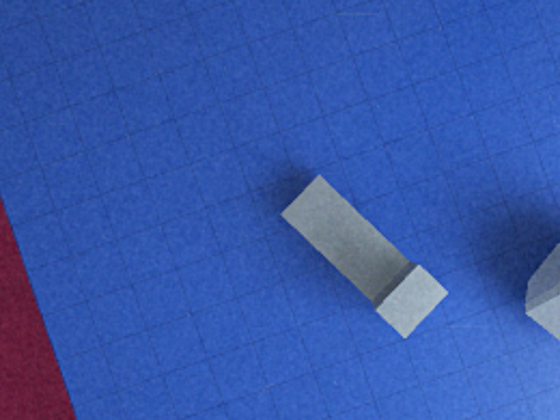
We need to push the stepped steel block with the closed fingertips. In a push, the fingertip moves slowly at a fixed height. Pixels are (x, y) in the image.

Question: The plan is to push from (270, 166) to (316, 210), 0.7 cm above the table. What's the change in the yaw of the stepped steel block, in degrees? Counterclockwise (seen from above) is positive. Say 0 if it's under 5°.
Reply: 0
